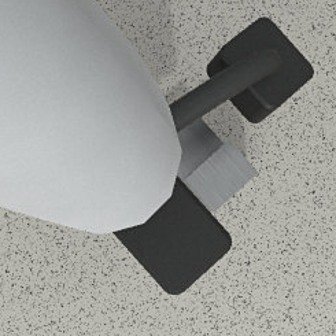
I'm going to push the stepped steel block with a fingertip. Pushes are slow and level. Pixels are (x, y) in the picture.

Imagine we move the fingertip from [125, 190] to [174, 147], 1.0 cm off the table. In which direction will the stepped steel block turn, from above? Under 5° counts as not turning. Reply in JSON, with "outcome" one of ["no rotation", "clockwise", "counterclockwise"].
{"outcome": "clockwise"}
